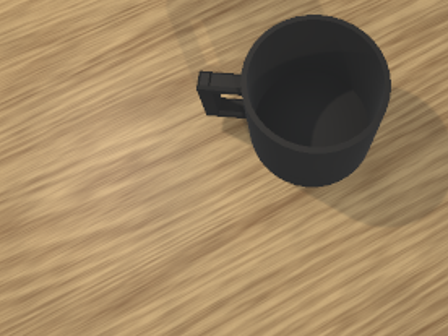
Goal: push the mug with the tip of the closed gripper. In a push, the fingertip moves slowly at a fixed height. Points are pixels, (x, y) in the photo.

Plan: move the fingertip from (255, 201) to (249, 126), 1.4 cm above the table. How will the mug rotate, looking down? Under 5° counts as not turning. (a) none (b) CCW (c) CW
c

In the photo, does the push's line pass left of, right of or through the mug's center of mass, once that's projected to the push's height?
Left of it

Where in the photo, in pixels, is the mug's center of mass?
(303, 108)

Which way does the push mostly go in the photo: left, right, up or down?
up
